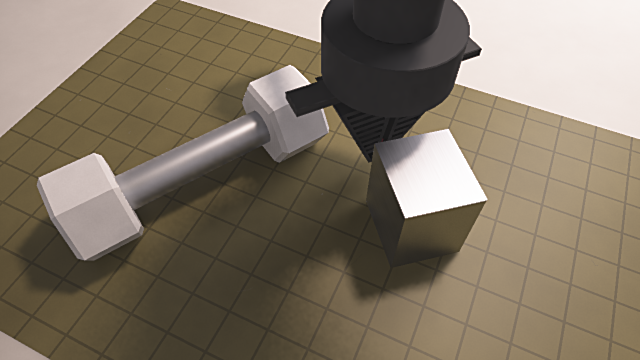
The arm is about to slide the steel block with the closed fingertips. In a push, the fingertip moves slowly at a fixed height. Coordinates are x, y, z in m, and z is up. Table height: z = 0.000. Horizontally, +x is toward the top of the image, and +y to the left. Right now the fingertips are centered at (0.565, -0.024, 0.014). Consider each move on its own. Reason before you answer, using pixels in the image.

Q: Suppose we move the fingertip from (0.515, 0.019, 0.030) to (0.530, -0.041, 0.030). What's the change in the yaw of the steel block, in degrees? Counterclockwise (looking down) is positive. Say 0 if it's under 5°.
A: Center of mass: (418, 200)
Path: (312, 203) to (407, 183)
Looking along the push, its line passes 0.014 m left of the center of mass.
Pushing on the left turns it clockwise.
Answer: -45

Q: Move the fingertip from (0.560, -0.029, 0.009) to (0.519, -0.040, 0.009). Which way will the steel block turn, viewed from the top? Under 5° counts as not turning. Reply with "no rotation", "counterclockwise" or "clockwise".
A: Center of mass: (418, 200)
Path: (381, 165) to (402, 216)
Looking along the push, its line passes 0.006 m right of the center of mass.
Pushing on the right turns it counterclockwise.
Answer: counterclockwise

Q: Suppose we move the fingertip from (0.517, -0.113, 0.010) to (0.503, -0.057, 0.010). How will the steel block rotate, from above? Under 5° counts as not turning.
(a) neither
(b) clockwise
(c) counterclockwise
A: Center of mass: (418, 200)
Path: (515, 217) to (432, 237)
Looking along the push, its line passes 0.016 m left of the center of mass.
Pushing on the left turns it clockwise.
Answer: b

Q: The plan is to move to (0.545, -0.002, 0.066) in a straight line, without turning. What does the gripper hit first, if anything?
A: Path of the gripper's tip: (374, 155) to (347, 127)
Height above the table: 0.014 m to 0.066 m
Nothing is in the way.
Answer: Nothing
